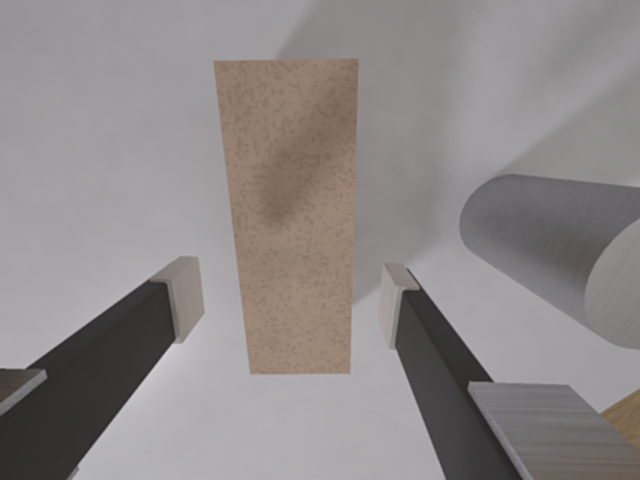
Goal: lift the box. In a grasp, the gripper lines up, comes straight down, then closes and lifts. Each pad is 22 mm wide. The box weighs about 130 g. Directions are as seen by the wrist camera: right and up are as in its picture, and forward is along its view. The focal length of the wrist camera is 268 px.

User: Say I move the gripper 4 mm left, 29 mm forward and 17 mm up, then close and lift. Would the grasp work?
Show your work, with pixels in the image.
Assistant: Open fingertips: (219, 242) and (358, 247)
Their height above the table: 53 mm
Way in: clear.
The fingers overlap it by 7 mm from their tips.
Width at the pads: 56 mm
Once gripped, the pads press on it head-on.
Weight: about 130 g
Center of mass: (299, 229), 3 mm horizontally from the middle of where it's gripped
The pads can hold that.
Answer: Yes

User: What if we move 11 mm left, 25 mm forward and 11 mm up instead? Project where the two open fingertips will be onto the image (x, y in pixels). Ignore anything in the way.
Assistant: (202, 255) and (345, 259)

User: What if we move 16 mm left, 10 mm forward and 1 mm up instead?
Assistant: (174, 279) and (336, 284)

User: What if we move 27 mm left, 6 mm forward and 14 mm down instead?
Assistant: (144, 316) and (312, 321)

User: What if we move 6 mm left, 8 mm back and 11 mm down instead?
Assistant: (177, 319) and (369, 325)
